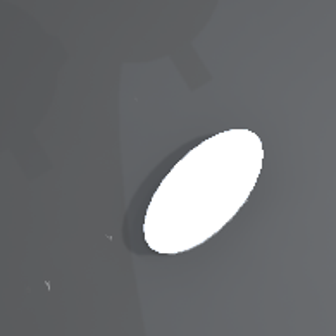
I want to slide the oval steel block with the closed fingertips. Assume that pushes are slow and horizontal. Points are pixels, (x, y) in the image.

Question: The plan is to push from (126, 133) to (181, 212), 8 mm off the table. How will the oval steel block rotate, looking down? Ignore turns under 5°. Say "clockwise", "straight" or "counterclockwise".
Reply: counterclockwise
